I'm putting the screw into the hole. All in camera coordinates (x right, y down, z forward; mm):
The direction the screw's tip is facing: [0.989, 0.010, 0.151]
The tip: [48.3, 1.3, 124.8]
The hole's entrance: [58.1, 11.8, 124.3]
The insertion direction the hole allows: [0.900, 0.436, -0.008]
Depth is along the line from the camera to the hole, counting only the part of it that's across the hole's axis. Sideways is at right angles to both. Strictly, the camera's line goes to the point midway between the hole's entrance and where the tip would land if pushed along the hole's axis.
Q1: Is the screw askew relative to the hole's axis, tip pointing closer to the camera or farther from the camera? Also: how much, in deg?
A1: farther, 14 degrees

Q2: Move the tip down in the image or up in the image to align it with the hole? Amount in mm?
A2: down, 5.1 mm

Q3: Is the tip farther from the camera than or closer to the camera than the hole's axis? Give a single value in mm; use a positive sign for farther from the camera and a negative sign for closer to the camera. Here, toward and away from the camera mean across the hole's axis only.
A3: 1.1

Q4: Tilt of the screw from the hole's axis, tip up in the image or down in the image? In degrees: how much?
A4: up, 23 degrees
